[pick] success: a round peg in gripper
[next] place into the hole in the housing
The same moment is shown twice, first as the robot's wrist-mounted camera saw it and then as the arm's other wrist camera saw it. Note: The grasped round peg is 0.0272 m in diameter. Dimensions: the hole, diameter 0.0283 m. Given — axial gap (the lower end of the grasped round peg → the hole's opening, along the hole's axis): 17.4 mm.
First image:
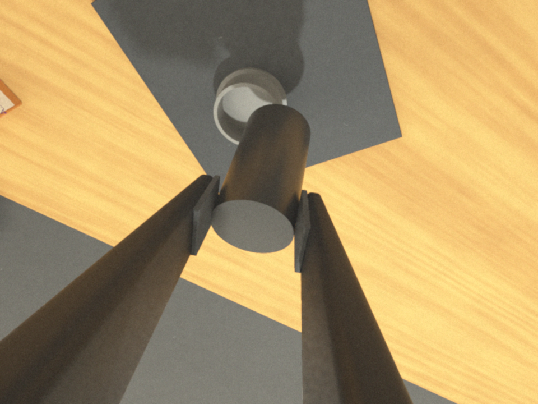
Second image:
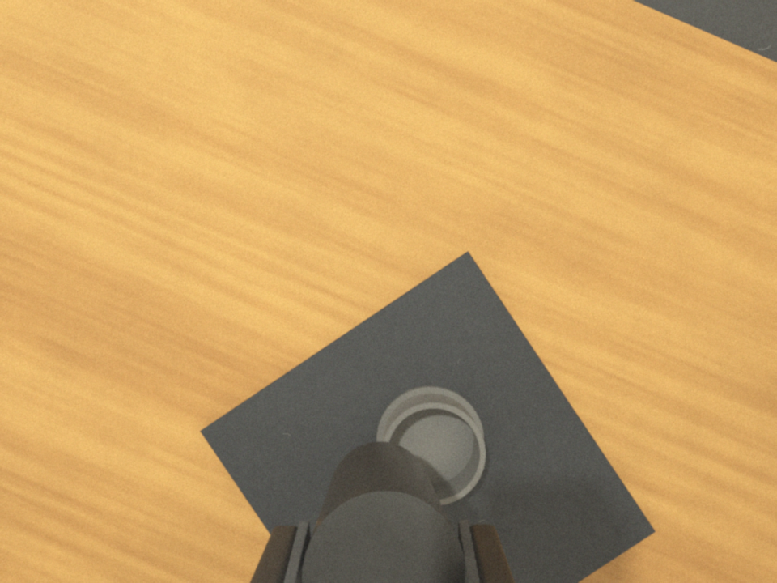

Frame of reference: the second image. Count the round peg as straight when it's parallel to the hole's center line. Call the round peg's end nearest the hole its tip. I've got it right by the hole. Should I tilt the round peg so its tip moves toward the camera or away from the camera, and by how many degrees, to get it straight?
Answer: Tip toward the camera, 9°

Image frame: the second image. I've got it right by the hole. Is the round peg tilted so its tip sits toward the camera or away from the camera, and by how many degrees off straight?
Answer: Tip away from the camera, 9°

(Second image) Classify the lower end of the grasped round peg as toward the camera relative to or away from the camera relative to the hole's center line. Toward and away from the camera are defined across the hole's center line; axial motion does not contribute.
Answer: Away

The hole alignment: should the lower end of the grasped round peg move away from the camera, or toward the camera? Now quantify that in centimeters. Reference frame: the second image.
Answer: Toward, 0.30 cm

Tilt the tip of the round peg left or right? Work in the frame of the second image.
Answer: Right
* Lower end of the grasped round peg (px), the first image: [278, 132]
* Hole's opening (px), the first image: [246, 117]
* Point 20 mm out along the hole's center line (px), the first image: [238, 137]
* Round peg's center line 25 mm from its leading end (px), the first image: [266, 173]
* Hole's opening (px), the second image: [433, 454]
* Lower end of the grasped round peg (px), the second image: [379, 493]
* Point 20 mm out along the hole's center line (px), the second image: [440, 481]
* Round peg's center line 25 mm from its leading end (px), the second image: [381, 524]
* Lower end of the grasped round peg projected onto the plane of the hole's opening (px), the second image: [381, 468]
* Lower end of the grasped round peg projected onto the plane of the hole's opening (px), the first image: [282, 114]
